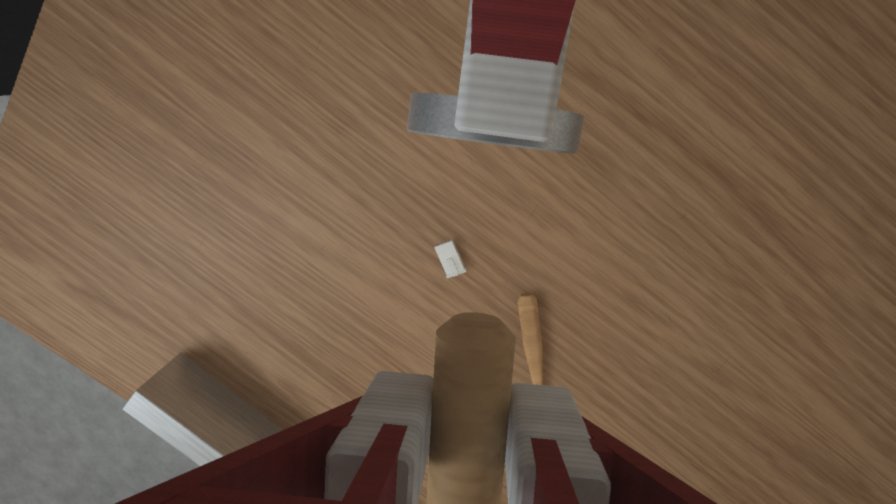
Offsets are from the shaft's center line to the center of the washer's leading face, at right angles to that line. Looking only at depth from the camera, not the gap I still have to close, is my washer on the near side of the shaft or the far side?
It's on the far side.

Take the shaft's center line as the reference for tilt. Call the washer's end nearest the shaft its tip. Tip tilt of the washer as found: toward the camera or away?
As found, the tip is tilted 2° away from the camera.

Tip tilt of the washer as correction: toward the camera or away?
As correction, the tip should be tilted 2° toward the camera.

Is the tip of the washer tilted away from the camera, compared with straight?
Yes

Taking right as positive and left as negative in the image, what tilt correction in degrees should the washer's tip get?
4°

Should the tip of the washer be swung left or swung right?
It should be swung right.

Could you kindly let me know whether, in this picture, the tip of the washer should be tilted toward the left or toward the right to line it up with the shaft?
The tip should be tilted toward the right.
